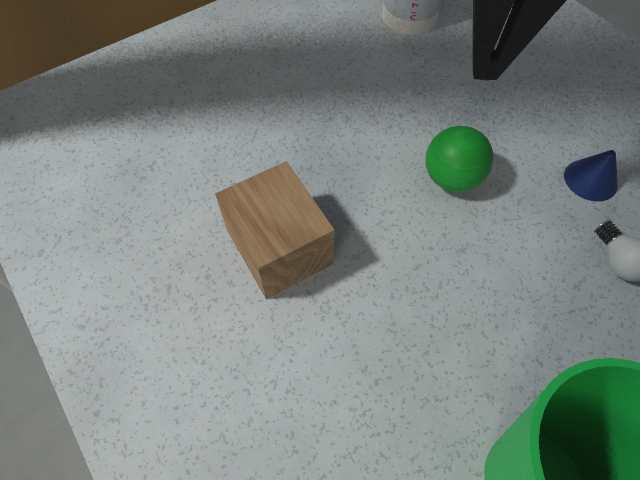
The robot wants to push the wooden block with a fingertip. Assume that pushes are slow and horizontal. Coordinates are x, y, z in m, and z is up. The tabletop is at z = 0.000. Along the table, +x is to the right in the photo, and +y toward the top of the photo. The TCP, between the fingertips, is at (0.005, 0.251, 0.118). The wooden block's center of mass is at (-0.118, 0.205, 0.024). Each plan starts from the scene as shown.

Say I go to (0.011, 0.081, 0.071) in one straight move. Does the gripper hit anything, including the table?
Yes.

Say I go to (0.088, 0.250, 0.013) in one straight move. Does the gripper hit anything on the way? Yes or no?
No

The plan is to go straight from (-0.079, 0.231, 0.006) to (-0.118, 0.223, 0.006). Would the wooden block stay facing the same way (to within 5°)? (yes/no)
no

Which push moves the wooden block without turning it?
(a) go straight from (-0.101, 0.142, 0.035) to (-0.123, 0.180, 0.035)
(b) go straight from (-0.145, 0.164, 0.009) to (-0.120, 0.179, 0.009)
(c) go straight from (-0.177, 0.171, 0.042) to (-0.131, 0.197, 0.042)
(c)

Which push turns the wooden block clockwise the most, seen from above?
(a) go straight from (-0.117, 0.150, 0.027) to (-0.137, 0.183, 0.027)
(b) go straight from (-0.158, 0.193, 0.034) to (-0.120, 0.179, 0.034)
(a)
